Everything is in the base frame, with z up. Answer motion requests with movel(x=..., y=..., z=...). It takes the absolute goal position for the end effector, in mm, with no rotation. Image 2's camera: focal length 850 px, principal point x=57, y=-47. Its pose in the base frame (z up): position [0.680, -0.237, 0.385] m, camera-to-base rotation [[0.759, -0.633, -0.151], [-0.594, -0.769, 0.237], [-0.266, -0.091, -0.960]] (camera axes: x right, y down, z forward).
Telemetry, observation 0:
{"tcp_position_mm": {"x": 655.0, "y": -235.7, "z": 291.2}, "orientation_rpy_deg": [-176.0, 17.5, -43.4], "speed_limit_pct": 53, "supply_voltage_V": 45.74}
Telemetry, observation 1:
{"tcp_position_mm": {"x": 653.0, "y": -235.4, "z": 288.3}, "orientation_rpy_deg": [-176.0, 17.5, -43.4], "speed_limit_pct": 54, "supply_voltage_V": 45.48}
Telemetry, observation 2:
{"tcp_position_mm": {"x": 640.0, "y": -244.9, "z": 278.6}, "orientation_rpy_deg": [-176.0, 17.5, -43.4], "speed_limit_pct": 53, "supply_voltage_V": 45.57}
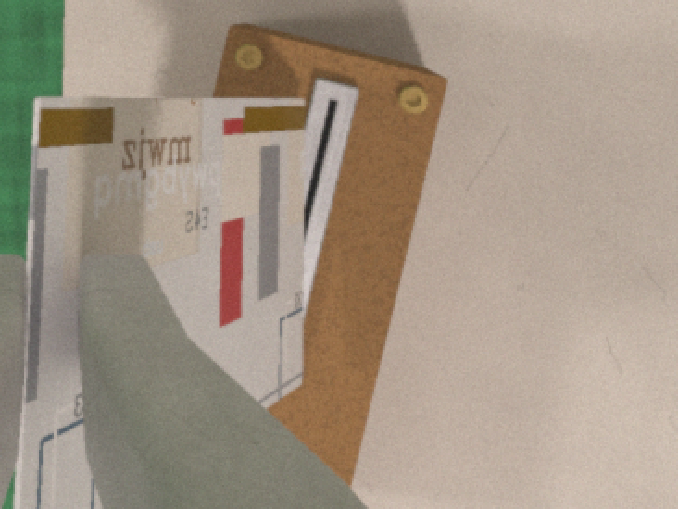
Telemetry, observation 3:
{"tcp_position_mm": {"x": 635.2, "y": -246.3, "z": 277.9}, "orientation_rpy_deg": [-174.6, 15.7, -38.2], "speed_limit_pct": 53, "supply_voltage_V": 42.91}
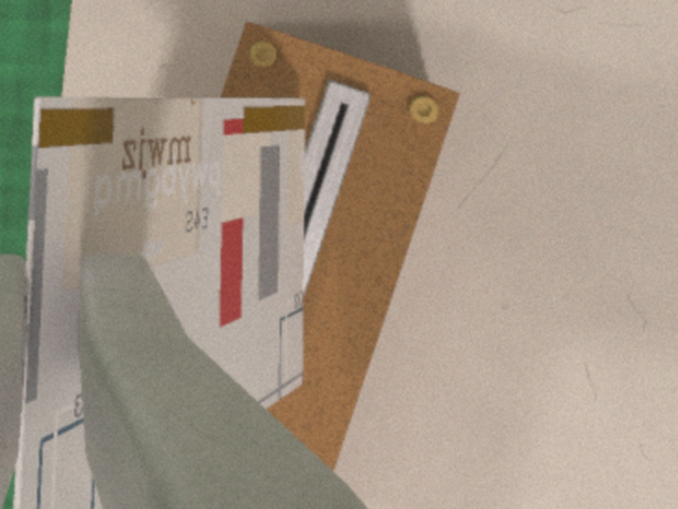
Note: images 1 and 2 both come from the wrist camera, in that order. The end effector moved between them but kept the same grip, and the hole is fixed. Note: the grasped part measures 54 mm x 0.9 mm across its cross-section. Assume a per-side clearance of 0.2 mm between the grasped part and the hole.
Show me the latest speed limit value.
53%
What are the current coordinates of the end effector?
{"x": 635.2, "y": -246.3, "z": 277.9}
